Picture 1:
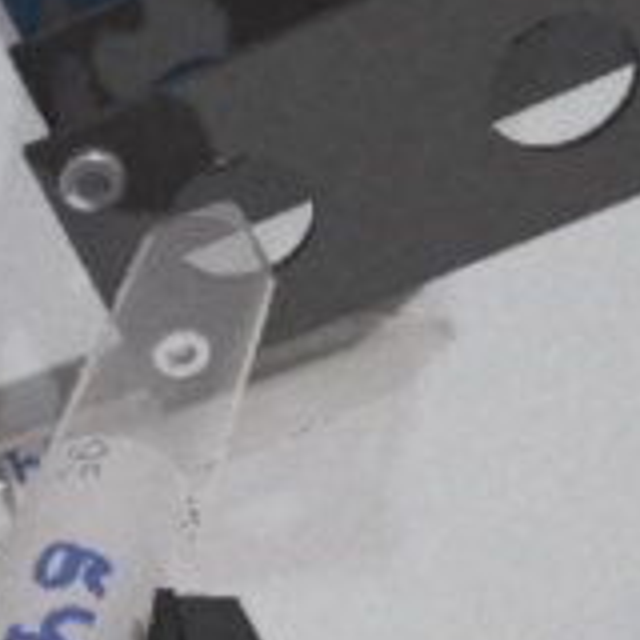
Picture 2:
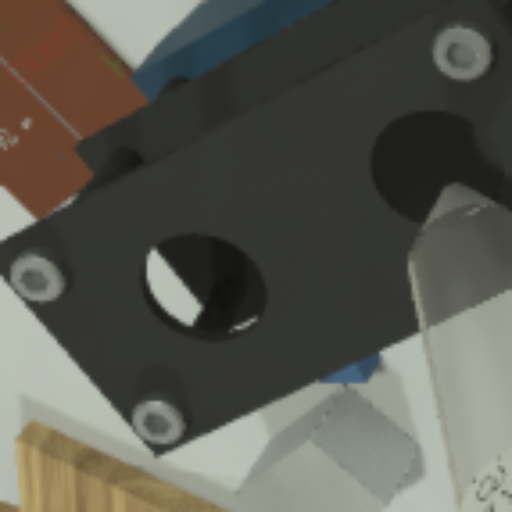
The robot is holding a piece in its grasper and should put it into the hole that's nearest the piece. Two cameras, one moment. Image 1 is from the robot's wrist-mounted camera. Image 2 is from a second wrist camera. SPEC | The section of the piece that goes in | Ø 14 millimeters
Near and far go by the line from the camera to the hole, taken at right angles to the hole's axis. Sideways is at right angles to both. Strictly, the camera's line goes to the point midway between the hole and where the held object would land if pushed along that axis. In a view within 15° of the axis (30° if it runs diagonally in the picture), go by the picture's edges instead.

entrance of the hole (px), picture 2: [436, 169]
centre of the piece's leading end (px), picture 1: [226, 215]
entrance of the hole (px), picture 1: [242, 221]
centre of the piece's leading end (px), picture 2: [455, 196]
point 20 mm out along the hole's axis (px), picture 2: [393, 277]
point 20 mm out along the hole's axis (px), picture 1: [282, 329]
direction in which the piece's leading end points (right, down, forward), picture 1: [0.29, -0.51, 0.81]
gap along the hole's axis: 2 mm
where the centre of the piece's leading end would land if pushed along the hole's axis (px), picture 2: [459, 184]
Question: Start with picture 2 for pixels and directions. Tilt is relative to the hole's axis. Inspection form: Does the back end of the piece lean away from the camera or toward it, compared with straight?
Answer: The back end leans 9° toward the camera.
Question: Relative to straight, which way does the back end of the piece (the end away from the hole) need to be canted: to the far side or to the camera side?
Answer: Far side
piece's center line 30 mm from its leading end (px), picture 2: [500, 364]
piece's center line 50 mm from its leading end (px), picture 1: [112, 516]
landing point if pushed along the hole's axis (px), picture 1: [222, 204]
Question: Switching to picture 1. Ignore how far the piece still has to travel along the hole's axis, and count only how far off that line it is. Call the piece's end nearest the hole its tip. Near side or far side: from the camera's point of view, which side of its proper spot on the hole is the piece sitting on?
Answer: Near side
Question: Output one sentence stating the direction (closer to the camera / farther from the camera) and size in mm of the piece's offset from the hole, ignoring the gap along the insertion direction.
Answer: The piece is 3 mm closer to the camera.
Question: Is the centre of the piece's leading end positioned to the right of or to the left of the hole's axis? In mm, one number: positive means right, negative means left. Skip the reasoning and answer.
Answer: -1
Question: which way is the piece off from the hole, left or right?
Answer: left
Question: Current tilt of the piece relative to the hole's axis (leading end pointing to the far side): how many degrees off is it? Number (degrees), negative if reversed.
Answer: 9
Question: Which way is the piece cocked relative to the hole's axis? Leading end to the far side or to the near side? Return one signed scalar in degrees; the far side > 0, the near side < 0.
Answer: 9
